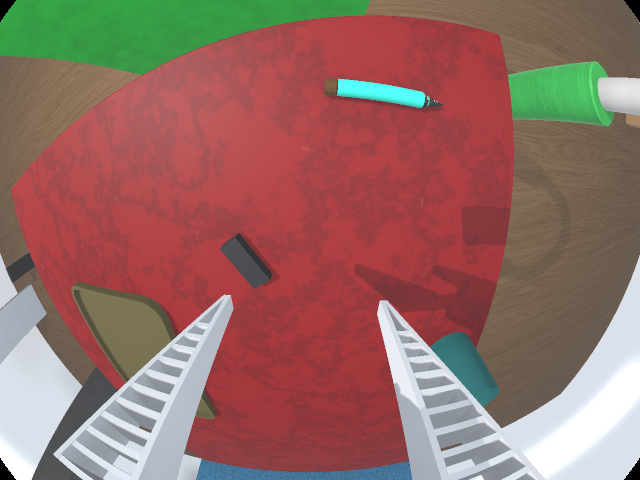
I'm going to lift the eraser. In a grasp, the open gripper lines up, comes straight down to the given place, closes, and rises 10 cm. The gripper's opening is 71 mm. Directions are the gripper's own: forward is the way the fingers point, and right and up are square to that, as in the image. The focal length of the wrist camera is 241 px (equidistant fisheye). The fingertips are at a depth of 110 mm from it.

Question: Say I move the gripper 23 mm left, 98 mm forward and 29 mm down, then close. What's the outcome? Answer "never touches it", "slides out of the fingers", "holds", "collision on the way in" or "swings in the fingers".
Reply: collision on the way in

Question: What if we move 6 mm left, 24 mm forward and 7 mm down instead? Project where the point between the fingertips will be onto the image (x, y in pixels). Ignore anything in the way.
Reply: [296, 289]

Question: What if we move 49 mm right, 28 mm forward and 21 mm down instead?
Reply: [384, 305]

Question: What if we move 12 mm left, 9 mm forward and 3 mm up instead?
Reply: [281, 290]

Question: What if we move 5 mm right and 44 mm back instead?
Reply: [313, 386]
